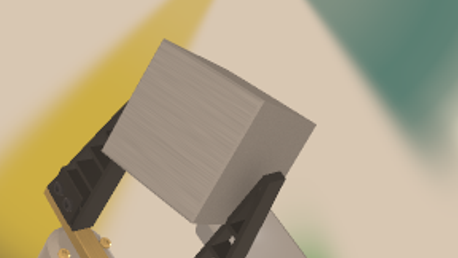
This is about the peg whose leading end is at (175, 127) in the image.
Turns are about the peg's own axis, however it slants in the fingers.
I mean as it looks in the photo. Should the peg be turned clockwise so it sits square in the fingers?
yes
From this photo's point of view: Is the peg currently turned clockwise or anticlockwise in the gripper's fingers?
anticlockwise
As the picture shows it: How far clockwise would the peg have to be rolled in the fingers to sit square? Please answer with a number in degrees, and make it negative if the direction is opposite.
17
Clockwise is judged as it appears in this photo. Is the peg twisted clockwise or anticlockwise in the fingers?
anticlockwise
